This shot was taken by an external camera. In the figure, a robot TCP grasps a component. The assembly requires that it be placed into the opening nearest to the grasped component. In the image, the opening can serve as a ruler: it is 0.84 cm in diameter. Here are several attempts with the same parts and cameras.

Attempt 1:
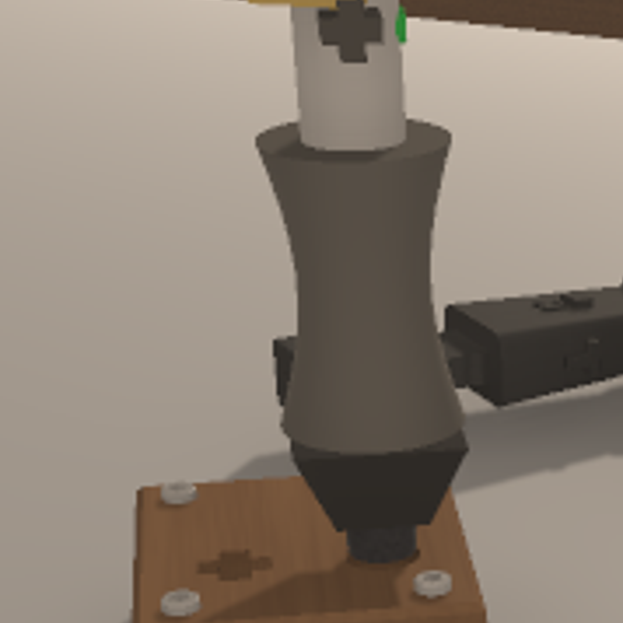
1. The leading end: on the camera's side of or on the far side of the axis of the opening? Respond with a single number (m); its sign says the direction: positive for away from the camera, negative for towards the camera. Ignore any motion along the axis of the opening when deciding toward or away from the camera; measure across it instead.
0.000

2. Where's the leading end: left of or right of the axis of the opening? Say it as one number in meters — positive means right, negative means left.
0.000

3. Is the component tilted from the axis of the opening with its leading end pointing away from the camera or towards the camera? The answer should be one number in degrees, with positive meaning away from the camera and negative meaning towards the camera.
0.0

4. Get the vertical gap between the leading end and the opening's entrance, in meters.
0.001

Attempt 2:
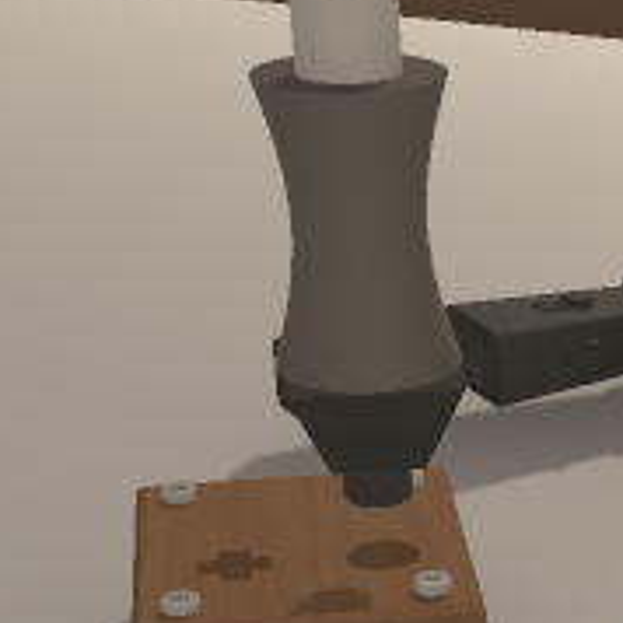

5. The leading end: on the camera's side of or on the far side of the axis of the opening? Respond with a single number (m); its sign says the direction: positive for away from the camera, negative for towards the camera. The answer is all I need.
0.000

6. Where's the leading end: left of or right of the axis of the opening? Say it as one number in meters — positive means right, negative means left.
0.000

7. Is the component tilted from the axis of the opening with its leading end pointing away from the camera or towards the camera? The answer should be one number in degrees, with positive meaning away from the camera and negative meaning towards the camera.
0.0

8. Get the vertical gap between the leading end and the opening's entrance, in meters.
0.008
